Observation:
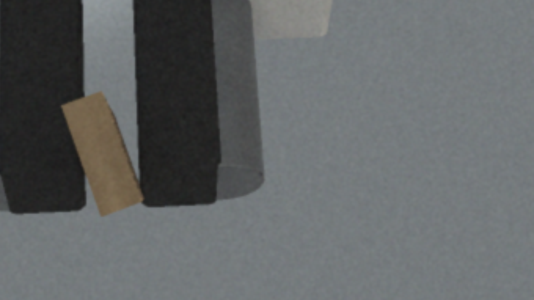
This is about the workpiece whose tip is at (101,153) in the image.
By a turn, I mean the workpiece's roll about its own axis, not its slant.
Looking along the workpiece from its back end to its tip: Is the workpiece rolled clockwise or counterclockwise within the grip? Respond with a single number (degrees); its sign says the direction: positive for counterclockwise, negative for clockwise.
-17.7

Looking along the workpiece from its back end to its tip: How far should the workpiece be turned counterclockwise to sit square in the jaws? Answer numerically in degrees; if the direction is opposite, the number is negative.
17.7

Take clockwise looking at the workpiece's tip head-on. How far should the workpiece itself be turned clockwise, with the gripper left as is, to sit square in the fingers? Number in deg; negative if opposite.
17.7
